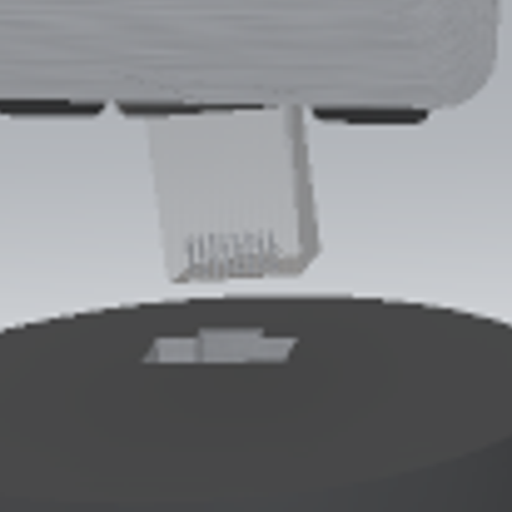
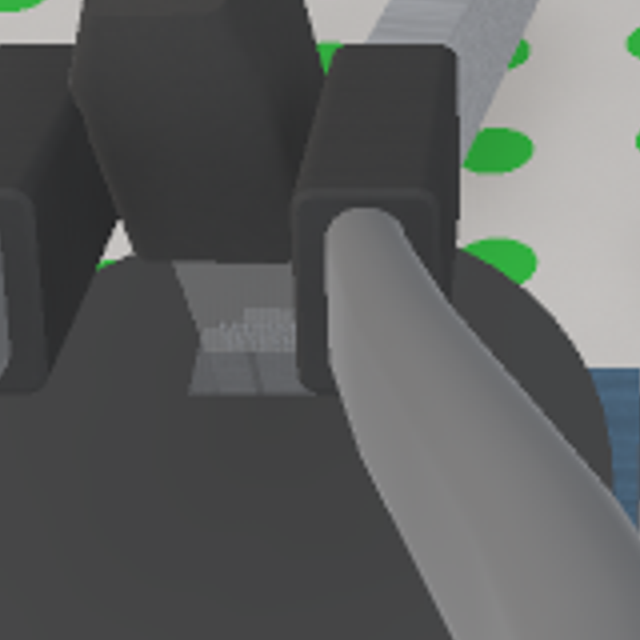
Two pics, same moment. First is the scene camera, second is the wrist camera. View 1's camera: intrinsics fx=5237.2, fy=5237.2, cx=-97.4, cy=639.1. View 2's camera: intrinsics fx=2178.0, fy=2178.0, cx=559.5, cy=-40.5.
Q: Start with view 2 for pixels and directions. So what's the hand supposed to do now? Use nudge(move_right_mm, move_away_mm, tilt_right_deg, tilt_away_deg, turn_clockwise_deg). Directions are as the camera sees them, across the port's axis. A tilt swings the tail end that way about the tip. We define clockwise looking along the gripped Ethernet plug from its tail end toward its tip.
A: nudge(-2.1, 2.8, 4, -1, -4)

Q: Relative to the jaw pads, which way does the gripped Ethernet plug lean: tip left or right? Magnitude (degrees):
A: 7.4° right
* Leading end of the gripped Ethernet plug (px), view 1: (244, 269)
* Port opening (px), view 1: (219, 350)
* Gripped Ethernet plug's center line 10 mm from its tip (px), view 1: (229, 152)
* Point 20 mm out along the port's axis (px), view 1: (204, 118)
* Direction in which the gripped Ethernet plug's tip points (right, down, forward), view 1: [0.15, 0.94, 0.30]
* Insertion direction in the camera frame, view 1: [0.08, 0.94, 0.32]
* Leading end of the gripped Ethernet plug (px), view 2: (282, 322)
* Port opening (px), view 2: (264, 360)
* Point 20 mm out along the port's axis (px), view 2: (227, 204)
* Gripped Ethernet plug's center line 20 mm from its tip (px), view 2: (227, 157)
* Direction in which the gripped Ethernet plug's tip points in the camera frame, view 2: [0.13, 0.75, 0.65]
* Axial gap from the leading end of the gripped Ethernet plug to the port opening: 8 mm
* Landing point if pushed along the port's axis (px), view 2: (294, 379)
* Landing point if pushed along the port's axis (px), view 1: (250, 356)
